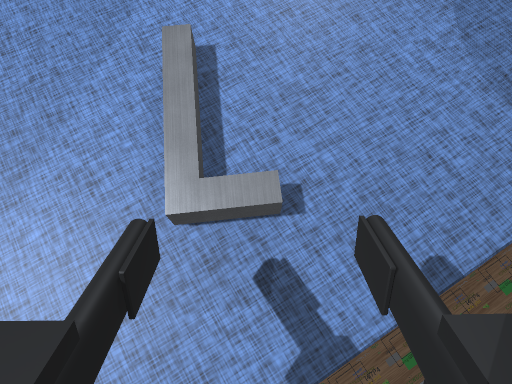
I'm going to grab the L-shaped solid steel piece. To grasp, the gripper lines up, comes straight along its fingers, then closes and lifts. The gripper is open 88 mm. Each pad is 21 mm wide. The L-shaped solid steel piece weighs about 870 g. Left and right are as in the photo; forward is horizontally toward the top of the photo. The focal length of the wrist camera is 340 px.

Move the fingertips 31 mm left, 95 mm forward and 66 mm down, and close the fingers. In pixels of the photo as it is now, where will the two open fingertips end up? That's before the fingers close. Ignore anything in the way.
(154, 130) and (275, 128)

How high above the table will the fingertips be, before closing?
12 mm

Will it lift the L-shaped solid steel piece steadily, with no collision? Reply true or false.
true

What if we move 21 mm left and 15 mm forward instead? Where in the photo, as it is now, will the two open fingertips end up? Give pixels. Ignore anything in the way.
(116, 207) and (307, 204)

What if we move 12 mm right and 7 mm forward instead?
(185, 224) and (380, 221)

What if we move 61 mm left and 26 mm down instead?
(53, 250) and (224, 247)

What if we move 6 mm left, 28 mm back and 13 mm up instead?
(124, 304) and (357, 300)
